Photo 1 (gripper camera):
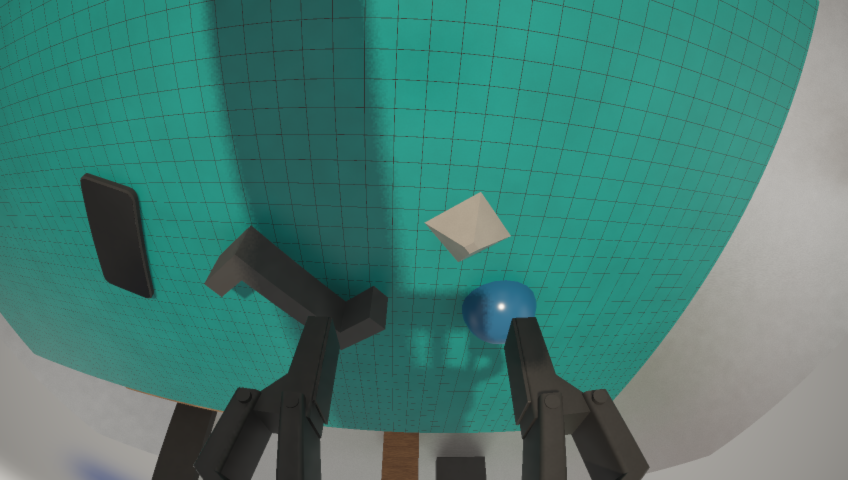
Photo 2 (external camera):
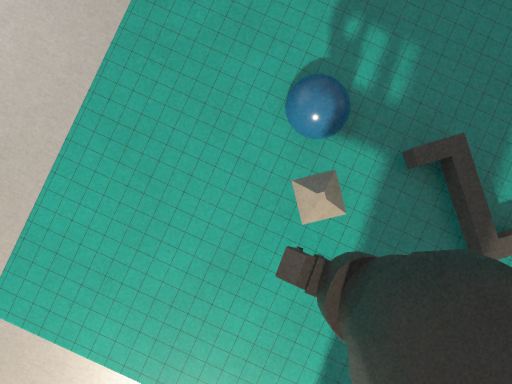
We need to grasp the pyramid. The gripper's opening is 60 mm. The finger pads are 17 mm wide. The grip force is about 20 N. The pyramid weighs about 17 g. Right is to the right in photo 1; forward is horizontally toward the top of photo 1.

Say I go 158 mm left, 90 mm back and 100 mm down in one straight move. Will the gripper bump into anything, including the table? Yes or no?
No
